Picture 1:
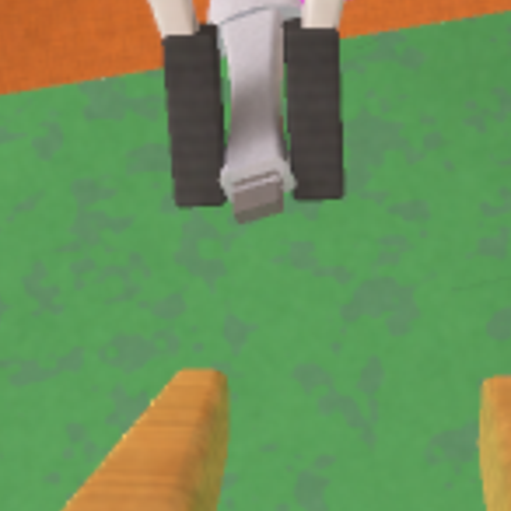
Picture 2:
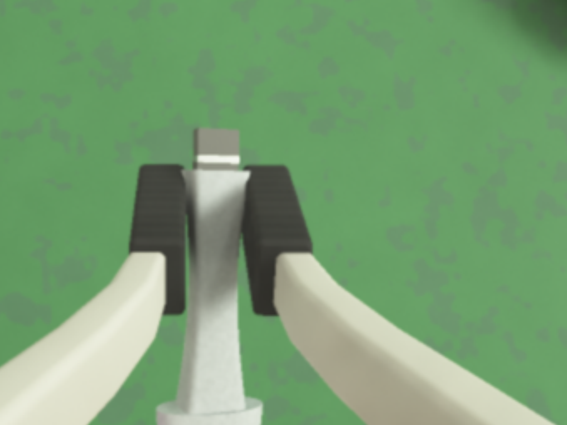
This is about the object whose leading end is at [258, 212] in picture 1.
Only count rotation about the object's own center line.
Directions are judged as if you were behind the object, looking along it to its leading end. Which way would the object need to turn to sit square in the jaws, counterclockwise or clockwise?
Counterclockwise
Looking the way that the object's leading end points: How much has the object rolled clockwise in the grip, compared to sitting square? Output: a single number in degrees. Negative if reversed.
18
